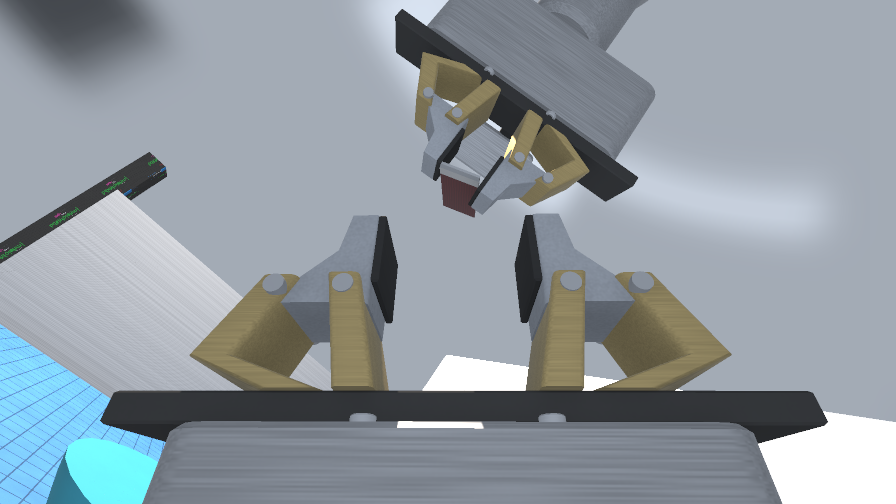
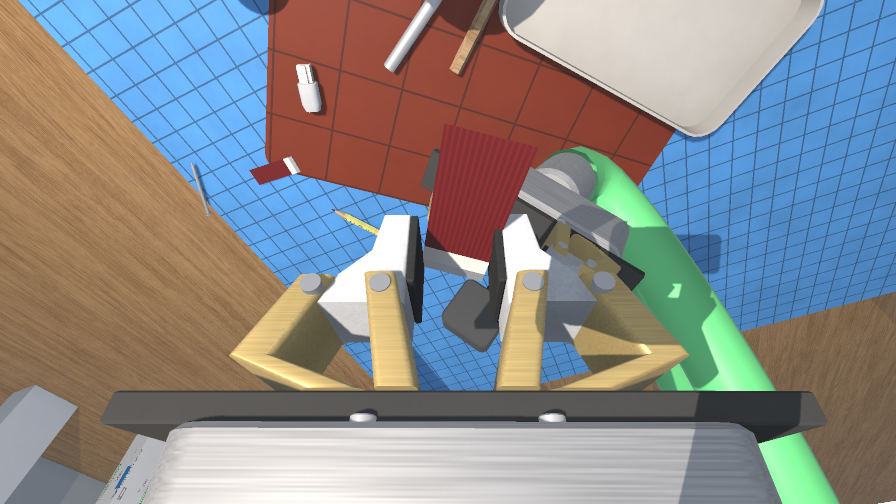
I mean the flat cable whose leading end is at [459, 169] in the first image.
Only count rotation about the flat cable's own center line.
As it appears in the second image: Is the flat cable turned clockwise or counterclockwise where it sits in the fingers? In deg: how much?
11.5° clockwise

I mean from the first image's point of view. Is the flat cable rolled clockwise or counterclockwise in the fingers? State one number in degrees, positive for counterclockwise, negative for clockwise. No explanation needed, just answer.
11.5

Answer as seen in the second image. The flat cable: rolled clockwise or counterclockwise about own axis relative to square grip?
clockwise
